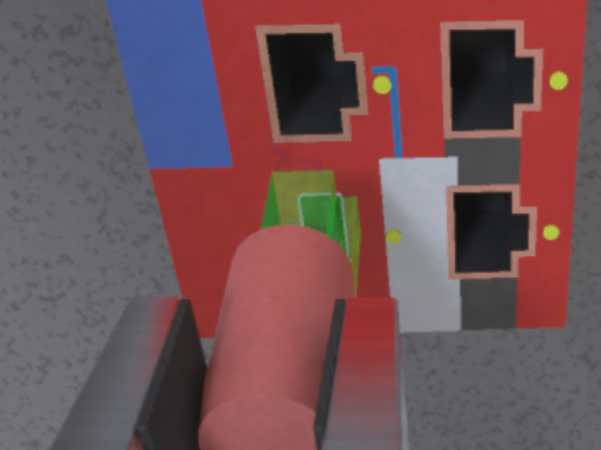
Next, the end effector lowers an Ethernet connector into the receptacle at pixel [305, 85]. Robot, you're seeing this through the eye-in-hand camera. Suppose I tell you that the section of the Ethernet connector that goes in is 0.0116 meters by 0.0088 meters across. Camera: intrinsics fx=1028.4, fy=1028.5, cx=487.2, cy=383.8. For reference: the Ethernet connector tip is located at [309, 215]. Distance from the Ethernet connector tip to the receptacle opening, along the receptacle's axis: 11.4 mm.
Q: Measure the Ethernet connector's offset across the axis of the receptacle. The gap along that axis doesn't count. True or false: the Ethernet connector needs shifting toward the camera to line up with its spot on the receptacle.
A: True

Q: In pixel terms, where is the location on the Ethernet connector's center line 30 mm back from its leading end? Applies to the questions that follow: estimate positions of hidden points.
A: [283, 399]

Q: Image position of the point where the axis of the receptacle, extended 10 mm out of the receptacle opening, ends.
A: [297, 129]

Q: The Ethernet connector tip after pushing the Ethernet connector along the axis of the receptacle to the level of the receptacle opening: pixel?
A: [317, 162]

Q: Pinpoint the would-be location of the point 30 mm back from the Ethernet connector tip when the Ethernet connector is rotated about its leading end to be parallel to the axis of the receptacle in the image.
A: [283, 400]
